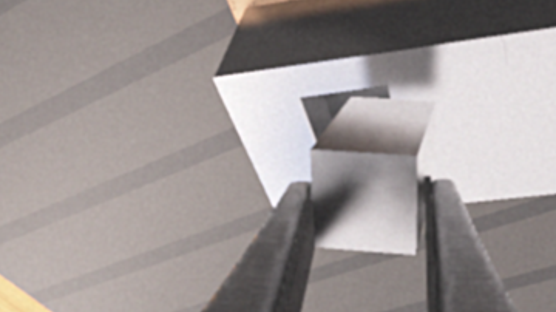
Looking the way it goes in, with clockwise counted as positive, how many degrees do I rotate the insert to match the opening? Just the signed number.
-10.3

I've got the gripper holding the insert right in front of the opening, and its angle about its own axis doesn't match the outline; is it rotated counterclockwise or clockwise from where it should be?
It's rotated 10.3° clockwise from where it should be.

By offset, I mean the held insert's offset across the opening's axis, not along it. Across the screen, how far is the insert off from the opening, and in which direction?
7.6 mm to the right

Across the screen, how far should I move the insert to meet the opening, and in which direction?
7.6 mm to the left

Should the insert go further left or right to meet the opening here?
left

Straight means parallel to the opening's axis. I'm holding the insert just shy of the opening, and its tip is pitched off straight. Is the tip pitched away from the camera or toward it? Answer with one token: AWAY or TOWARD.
AWAY

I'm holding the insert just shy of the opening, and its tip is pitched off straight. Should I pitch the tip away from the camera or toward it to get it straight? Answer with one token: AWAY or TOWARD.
TOWARD

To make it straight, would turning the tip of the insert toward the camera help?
Yes

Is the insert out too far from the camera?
No

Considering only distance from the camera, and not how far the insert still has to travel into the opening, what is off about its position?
It is too close to the camera

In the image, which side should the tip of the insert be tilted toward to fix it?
Left
